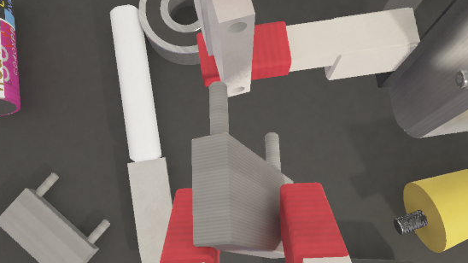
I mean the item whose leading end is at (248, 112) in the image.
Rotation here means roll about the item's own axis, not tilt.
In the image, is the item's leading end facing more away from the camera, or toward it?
away

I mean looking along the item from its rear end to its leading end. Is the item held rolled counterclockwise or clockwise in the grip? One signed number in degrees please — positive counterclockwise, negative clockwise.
23
